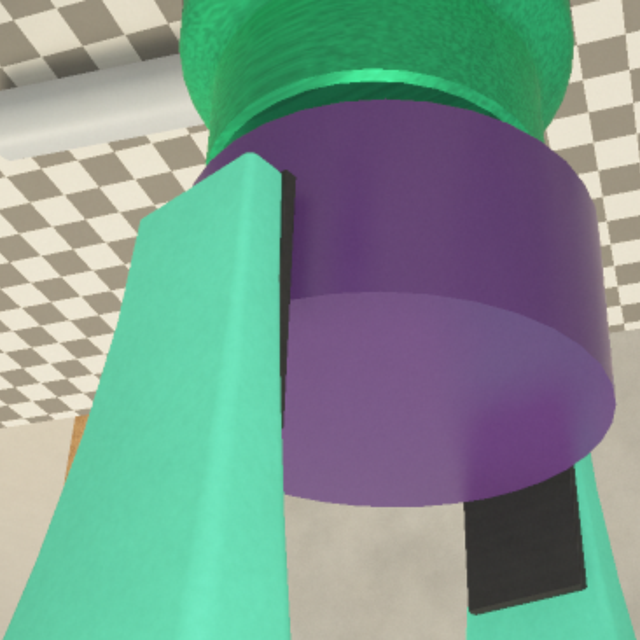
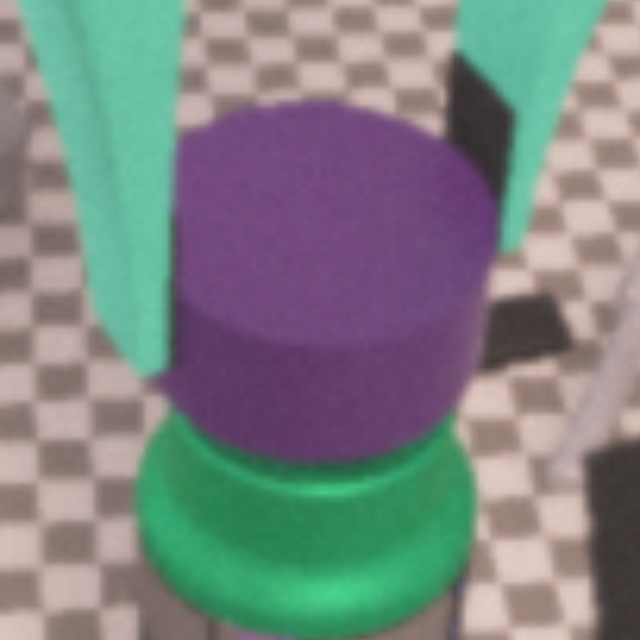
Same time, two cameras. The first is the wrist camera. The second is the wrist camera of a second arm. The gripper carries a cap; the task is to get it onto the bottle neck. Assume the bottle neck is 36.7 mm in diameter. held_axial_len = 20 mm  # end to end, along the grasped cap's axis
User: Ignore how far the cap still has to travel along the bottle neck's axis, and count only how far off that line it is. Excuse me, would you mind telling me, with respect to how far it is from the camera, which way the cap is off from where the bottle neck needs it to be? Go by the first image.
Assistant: Too near the camera

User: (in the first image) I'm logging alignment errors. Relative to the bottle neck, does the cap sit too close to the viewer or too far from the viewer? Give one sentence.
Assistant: It sits too close to the viewer.

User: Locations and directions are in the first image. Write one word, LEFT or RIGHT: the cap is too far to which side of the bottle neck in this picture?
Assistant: RIGHT

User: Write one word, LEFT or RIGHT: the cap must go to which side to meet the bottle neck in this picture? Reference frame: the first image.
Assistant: LEFT
